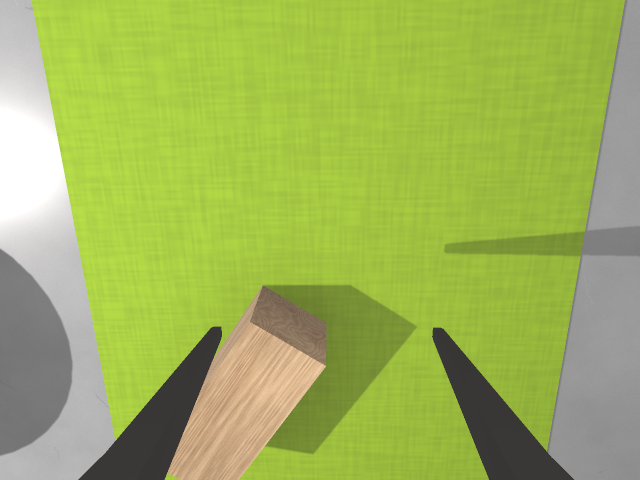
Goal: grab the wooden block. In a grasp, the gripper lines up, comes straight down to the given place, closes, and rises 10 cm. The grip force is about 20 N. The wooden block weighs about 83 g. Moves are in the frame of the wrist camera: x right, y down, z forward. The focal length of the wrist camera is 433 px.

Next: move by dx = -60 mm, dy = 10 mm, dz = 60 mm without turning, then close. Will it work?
No.

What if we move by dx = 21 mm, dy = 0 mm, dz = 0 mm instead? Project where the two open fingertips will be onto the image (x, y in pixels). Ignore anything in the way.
(285, 330) and (497, 331)

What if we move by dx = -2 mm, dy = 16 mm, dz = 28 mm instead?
(233, 355) and (409, 357)

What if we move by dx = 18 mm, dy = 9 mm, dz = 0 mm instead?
(276, 359) and (488, 360)

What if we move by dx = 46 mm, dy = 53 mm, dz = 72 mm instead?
(347, 406) and (487, 407)

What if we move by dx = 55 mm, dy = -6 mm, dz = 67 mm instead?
(367, 288) and (511, 289)

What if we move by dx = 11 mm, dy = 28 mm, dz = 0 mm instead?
(256, 416) and (467, 418)

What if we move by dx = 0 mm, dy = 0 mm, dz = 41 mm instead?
(243, 310) and (407, 311)
